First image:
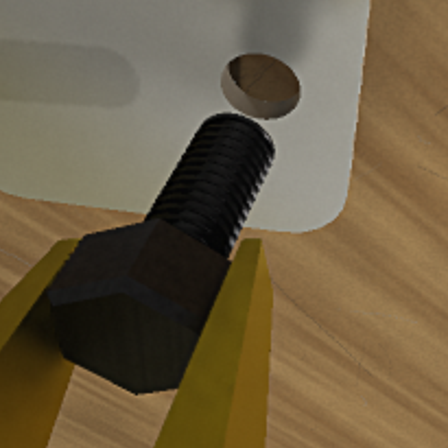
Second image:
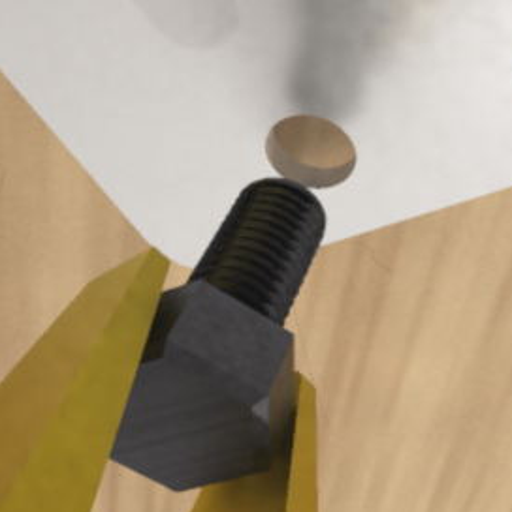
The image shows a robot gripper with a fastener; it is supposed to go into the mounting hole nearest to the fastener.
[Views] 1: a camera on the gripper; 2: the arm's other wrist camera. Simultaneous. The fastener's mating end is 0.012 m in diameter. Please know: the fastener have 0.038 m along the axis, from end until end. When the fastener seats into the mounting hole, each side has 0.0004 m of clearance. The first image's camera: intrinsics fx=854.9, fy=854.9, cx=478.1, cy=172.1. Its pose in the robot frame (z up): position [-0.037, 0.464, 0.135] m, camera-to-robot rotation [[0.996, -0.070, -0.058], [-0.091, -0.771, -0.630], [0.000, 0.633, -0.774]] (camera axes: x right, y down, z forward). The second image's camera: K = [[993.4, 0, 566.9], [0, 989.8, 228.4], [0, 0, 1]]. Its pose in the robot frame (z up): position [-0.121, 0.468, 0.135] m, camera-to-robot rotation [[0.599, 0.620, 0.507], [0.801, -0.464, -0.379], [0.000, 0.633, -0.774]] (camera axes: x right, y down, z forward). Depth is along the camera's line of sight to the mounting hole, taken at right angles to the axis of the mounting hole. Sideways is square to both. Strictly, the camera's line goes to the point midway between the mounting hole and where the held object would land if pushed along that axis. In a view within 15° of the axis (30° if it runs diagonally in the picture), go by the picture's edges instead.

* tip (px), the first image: (237, 143)
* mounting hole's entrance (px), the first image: (260, 87)
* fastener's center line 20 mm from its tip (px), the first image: (188, 235)
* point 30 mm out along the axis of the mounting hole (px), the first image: (216, 212)
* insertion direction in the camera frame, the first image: [0.00, -0.63, 0.77]
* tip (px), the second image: (283, 213)
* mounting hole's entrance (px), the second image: (310, 152)
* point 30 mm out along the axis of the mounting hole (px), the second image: (260, 298)
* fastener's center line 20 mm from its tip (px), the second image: (231, 310)
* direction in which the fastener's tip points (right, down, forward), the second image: [0.05, -0.56, 0.82]
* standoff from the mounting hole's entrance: 14 mm
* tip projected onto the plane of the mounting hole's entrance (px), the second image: (305, 150)
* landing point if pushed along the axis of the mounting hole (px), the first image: (256, 89)
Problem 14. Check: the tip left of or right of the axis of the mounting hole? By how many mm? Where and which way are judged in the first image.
0 mm
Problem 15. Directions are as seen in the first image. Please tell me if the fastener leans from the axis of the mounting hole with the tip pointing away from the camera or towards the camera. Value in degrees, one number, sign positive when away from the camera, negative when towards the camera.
-2
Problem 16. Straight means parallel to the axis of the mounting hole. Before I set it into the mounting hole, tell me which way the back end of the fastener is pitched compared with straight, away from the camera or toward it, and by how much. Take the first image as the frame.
Away from the camera by 2°
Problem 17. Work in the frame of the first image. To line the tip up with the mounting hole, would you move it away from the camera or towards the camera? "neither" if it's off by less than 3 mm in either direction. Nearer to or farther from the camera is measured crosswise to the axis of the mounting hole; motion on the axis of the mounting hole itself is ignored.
neither
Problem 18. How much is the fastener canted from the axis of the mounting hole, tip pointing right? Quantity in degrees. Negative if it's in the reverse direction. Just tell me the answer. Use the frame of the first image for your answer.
5
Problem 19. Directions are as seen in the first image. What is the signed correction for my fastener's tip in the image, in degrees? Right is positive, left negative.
-5°
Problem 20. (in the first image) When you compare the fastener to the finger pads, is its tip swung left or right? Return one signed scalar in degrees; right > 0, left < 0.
6
